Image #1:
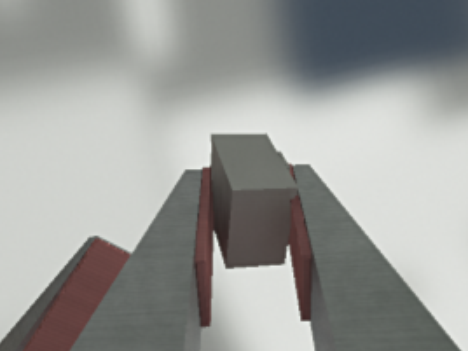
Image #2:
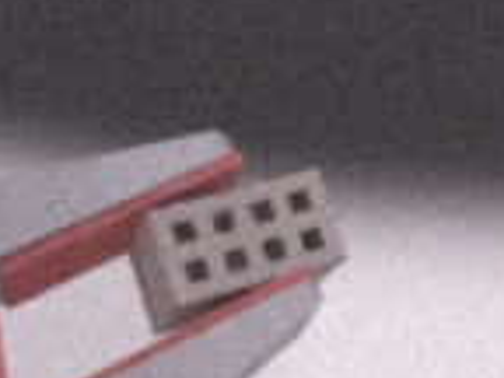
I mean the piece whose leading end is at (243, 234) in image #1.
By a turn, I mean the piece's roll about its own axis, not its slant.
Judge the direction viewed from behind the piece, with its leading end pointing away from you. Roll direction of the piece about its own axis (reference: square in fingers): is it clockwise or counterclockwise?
counterclockwise
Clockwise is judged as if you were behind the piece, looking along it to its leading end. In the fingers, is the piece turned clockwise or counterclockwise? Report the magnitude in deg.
11 degrees counterclockwise
